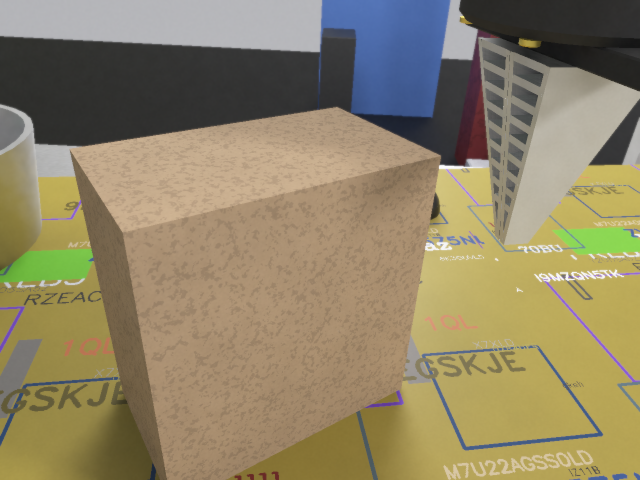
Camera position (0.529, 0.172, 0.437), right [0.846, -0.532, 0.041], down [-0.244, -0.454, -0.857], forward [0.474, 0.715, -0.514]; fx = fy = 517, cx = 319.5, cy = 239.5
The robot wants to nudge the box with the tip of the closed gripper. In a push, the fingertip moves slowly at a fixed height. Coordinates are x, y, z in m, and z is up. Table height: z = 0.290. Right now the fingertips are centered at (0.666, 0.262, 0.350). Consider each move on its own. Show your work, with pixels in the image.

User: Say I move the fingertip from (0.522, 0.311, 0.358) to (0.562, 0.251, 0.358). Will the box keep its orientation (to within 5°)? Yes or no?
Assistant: Center of mass: (262, 288)
Path: (9, 262) to (239, 347)
Looking along the push, its line passes 0.046 m right of the center of mass.
Pushing on the right turns it counterclockwise.
Answer: No

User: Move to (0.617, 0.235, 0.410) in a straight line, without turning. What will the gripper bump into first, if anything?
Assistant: Path of the gripper's tip: (511, 239) to (524, 101)
Height above the table: 0.060 m to 0.120 m
Nothing is in the way.
Answer: Nothing

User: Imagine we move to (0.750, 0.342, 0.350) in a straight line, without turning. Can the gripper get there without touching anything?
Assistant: Path of the gripper's tip: (511, 239) to (496, 131)
Height above the table: 0.060 m to 0.060 m
Nothing is in the way.
Answer: Yes.
